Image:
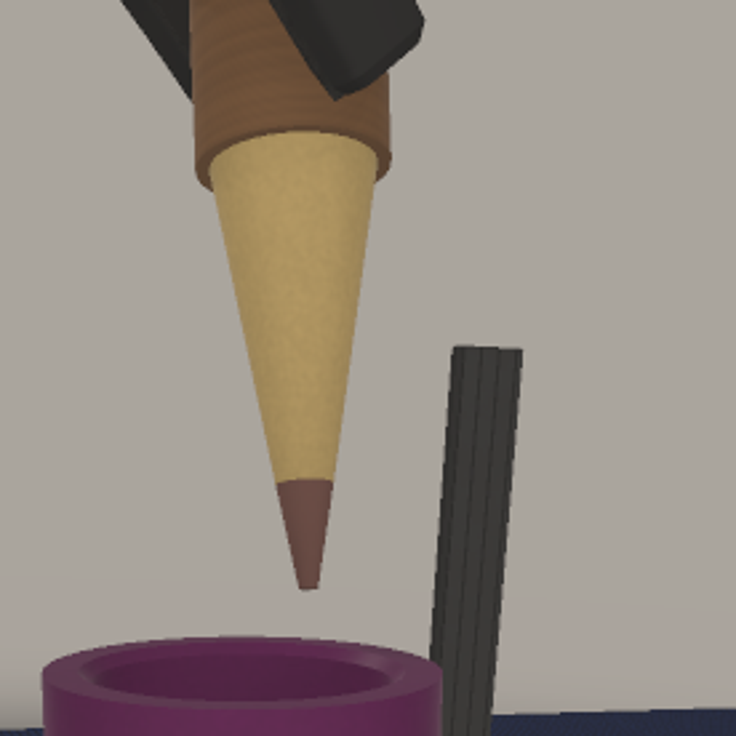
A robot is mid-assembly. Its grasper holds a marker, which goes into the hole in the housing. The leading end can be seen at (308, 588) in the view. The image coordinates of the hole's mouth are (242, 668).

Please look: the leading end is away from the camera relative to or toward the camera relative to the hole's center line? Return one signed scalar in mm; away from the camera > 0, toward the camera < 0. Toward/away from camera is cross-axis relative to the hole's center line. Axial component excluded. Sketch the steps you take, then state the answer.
Leading end at (308, 588), hole at (242, 668)
Gap along the axis ≈ 4.9 mm
Pushed straight in, it lands at (307, 640)
Its miss has a component of 28.5 px away from the camera
Scale that way ≈ 1.87 px/mm
Offset = 28.5 / 1.87 = 15.2 mm
Answer: +15.2
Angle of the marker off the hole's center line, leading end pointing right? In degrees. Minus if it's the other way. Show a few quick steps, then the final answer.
Leading end at (308, 588)
30 mm back along its center line: (297, 272)
If it were straight, that would be at (312, 254)
The difference has a component of 14.1 px left
At about 10.81 px/mm, that's 14.1 / 10.81 = 1.3 mm
Its tail end leans asin(1.3 / 30) = 2° that way, so its leading end points right
Answer: +2
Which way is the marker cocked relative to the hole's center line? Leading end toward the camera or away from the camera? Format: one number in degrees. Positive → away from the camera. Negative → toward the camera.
-14
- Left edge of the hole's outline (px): (91, 667)
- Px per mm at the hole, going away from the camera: 2.1
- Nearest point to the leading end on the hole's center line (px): (242, 611)
